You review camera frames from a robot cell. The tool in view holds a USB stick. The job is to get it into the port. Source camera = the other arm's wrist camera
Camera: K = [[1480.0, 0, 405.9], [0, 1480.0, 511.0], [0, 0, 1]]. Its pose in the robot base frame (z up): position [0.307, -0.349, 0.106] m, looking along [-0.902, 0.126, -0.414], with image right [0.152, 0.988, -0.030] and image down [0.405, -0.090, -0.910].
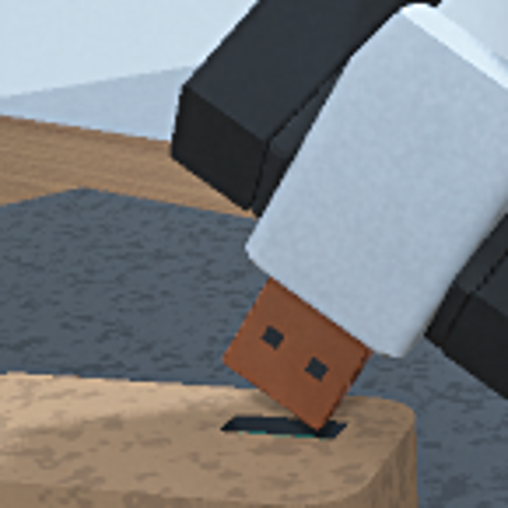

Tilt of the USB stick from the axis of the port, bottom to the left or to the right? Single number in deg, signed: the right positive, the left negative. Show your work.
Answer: Bottom at (276, 390)
30 mm back along its center line: (428, 141)
If it were straight, that would be at (255, 83)
The difference has a component of 167.1 px to the right
At about 10.91 px/mm, that's 167.1 / 10.91 = 15.3 mm
Its top leans asin(15.3 / 30) = 31° that way, so its bottom points to the left
=> -31

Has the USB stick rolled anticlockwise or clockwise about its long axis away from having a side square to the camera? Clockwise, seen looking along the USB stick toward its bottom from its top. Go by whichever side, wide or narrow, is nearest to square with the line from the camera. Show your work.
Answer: Across its bottom, its midline runs from (228, 355) to (324, 424)
Square to the camera, that would run from (225, 358) to (327, 421)
So it's rolled about 9° clockwise
=> Clockwise

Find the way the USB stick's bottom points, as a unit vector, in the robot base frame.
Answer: [-0.23, -0.50, -0.84]

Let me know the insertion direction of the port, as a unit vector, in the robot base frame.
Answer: [0.00, 0.00, -1.00]

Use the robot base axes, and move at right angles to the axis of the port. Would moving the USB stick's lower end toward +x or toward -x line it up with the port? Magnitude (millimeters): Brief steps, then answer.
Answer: Move to the right ≈ 0.5 mm, along [0.05, 1.00, 0.00]
Move further from the camera ≈ 1.0 mm, along [-1.00, 0.05, 0.00]
x: 0.5 × 0.05 + 1.0 × -1.0 = -1.0 mm
=> -x, 1.0 mm

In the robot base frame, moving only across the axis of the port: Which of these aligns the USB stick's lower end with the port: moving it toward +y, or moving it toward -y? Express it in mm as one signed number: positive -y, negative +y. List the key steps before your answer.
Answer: Move to the right ≈ 0.5 mm, along [0.05, 1.00, 0.00]
Move further from the camera ≈ 1.0 mm, along [-1.00, 0.05, 0.00]
y: 0.5 × 1.0 + 1.0 × 0.05 = 0.6 mm
=> -0.6

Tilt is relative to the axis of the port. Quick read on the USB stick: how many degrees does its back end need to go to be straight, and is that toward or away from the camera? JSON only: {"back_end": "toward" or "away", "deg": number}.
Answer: {"back_end": "away", "deg": 14}

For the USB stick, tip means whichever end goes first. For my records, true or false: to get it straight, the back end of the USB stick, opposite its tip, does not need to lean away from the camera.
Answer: False

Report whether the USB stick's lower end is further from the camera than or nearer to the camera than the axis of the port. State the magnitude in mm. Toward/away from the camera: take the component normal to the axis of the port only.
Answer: Nearer, 1.0 mm

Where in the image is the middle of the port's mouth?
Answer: (284, 426)

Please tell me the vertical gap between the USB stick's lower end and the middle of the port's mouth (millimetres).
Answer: 4.4 mm

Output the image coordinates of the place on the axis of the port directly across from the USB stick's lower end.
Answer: (281, 386)

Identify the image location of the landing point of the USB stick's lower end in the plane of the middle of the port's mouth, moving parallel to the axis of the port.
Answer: (279, 430)

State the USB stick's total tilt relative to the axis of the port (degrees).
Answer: 33 degrees
